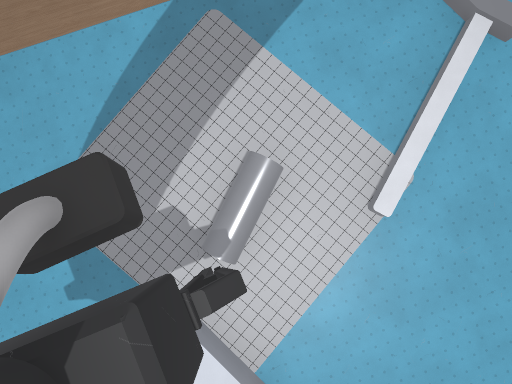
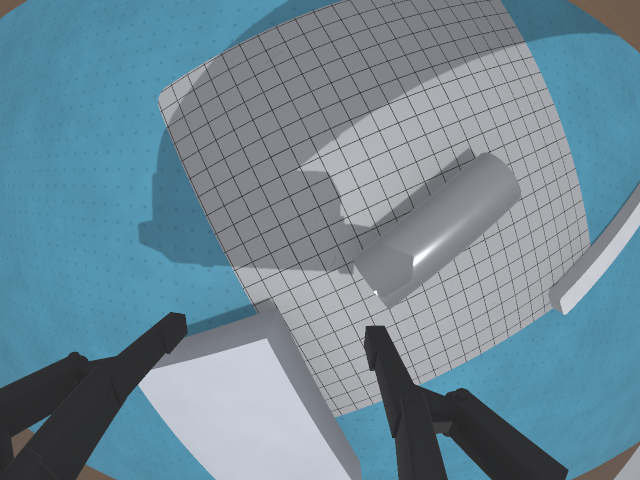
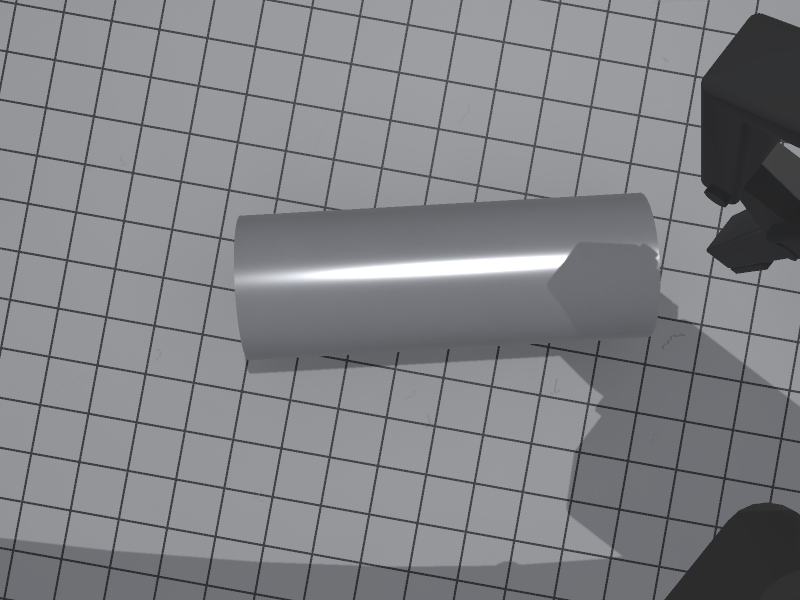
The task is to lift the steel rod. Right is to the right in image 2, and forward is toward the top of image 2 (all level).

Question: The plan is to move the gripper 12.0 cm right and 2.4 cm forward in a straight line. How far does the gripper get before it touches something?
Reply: All the way
